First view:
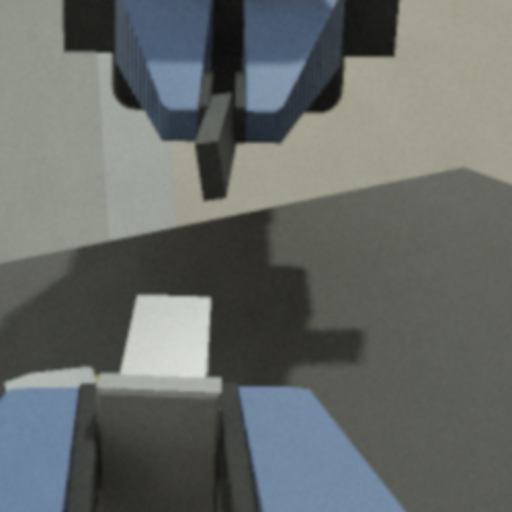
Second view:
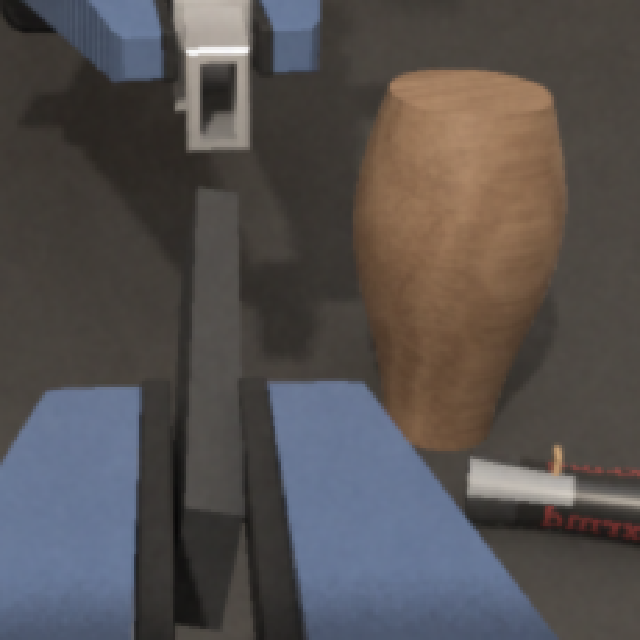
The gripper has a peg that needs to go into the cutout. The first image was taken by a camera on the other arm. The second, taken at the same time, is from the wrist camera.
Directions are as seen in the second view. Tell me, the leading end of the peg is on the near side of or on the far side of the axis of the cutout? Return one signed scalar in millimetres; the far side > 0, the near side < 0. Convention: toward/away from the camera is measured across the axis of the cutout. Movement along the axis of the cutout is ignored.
-4.4
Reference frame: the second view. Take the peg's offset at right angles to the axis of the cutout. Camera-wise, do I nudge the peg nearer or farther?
farther
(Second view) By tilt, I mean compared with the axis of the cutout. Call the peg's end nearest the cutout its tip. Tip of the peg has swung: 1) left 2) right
2
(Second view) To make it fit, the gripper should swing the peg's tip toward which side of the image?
Left
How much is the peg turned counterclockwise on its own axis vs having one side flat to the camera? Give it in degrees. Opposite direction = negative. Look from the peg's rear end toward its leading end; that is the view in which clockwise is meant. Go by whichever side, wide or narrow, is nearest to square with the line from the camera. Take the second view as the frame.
-8
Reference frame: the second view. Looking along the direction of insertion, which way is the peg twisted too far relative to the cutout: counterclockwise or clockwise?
clockwise
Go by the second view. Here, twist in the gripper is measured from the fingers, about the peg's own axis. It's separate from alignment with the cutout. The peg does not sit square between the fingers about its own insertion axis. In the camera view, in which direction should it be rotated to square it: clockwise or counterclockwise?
Counterclockwise
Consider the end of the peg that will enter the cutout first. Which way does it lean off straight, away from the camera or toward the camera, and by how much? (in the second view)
Toward the camera, 4°
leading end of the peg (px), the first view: [210, 171]
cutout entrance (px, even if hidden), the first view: [173, 350]
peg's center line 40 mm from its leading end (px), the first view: [223, 122]
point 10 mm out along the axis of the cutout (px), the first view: [178, 312]
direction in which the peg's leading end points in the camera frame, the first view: [-0.12, 0.31, -0.94]
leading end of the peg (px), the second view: [209, 235]
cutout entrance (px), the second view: [218, 101]
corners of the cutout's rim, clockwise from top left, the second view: [199, 63], [235, 62], [236, 139], [201, 140]
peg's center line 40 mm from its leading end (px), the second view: [204, 518]
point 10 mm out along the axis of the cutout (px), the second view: [221, 128]
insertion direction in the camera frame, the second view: [0.00, -0.38, 0.93]
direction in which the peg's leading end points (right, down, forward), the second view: [0.03, -0.44, 0.90]
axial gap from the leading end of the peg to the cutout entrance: 51.9 mm
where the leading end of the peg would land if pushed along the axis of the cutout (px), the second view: [197, 69]
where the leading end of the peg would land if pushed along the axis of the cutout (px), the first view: [197, 316]
